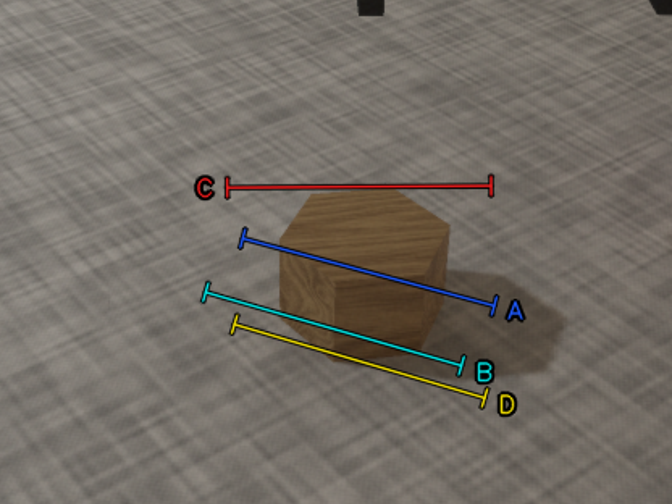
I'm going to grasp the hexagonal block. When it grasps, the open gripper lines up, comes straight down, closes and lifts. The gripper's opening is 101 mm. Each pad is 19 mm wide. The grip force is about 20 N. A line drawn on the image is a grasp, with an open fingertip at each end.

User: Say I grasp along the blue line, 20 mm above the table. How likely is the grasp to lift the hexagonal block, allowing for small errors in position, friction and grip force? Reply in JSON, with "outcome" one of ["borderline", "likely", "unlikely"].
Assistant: {"outcome": "likely"}
